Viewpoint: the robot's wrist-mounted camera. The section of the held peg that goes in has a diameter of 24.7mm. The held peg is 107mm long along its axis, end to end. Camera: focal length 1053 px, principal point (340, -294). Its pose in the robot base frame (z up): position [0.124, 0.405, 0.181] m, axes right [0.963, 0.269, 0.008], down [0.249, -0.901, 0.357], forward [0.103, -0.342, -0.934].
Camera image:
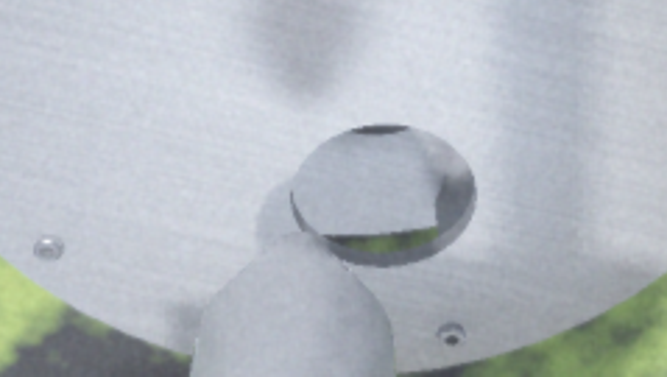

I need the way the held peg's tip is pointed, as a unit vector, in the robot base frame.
[0.04, -0.13, -0.99]
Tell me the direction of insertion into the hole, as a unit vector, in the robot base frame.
[0.00, 0.00, -1.00]
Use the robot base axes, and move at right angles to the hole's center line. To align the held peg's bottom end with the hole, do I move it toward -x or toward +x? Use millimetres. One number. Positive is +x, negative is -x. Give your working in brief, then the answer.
Move to the right ≈ 12.6 mm, along [0.96, 0.28, 0.00]
Move away from the viewer ≈ 6.8 mm, along [0.28, -0.96, 0.00]
x: 12.6 × 0.96 + 6.8 × 0.28 = 14.0 mm
Answer: 14.0
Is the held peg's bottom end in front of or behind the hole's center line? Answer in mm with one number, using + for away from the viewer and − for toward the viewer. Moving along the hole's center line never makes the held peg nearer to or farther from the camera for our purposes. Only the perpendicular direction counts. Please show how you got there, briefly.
Tip at (298, 257), hole at (383, 198)
Gap along the axis ≈ 16.7 mm
Pushed straight in, it lands at (301, 165)
Its miss has a component of 34.0 px toward the viewer
Scale that way ≈ 5.01 px/mm
Offset = 34.0 / 5.01 = 6.8 mm
Answer: -6.8
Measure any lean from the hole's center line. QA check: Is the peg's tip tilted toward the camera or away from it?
The tip is tilted 8° away from the camera.
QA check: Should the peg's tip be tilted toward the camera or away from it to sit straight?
The tip should be tilted 8° toward the camera.
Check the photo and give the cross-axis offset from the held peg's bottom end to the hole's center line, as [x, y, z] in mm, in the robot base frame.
[14.0, -3.0, 0.0]
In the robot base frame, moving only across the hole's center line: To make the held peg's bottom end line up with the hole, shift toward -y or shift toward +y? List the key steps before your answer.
Move to the right ≈ 12.6 mm, along [0.96, 0.28, 0.00]
Move away from the viewer ≈ 6.8 mm, along [0.28, -0.96, 0.00]
y: 12.6 × 0.28 + 6.8 × -0.96 = -3.0 mm
Answer: -y
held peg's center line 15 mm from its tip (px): (294, 346)
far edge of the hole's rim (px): (383, 267)
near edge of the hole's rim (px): (384, 124)
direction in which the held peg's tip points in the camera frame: [-0.01, -0.23, 0.97]
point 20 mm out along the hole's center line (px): (390, 313)
